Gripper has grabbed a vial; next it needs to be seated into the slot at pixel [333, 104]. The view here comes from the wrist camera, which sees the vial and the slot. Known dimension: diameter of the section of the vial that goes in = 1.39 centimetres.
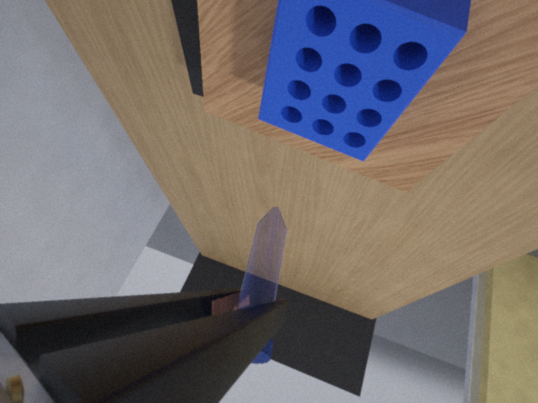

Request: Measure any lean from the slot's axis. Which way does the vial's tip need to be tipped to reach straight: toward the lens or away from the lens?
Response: Toward the lens, by 17.6°.
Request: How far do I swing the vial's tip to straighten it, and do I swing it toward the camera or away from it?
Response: 17.6°, toward the camera
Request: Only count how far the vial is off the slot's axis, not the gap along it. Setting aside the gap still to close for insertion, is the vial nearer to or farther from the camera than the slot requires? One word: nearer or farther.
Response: farther
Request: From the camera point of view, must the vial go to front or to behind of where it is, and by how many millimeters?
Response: To front, 3.7 mm
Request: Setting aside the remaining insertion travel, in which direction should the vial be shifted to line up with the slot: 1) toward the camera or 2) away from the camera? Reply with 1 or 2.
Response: 1
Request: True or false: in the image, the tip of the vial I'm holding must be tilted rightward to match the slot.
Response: True
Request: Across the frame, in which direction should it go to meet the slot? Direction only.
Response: right
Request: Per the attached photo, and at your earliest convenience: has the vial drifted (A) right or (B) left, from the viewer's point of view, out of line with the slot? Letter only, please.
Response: B
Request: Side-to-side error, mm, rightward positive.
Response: -8.3 mm
